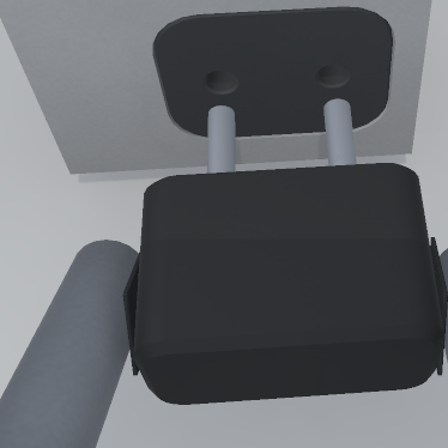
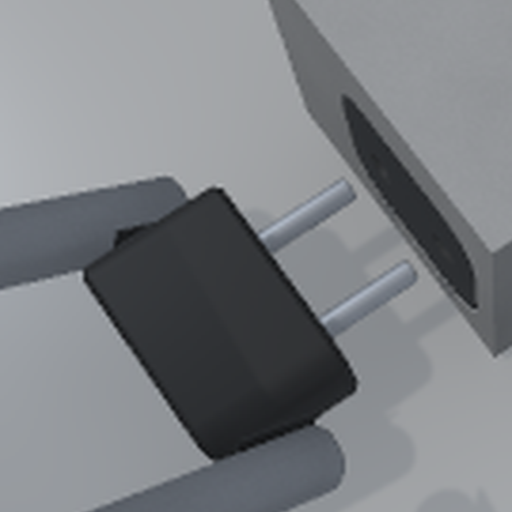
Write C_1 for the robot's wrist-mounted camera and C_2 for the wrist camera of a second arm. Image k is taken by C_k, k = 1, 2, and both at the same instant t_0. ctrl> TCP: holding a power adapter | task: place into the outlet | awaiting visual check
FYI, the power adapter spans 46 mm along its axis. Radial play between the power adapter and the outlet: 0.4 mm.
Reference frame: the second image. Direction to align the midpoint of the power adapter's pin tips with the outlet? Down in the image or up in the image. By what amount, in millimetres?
0.1 mm up
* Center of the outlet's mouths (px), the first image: (277, 79)
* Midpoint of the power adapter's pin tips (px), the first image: (279, 108)
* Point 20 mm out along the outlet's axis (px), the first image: (281, 175)
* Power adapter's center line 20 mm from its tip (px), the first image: (284, 210)
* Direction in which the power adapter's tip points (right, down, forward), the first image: [-0.07, -0.82, 0.56]
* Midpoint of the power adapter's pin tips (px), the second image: (381, 228)
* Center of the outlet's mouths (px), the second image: (410, 208)
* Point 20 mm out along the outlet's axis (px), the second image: (315, 270)
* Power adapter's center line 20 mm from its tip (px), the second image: (285, 291)
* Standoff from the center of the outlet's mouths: 6.3 mm
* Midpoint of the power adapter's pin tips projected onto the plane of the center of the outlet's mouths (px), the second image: (411, 208)
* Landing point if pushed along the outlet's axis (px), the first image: (277, 79)
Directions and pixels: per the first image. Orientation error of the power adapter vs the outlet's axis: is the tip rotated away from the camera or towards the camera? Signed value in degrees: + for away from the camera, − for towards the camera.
0
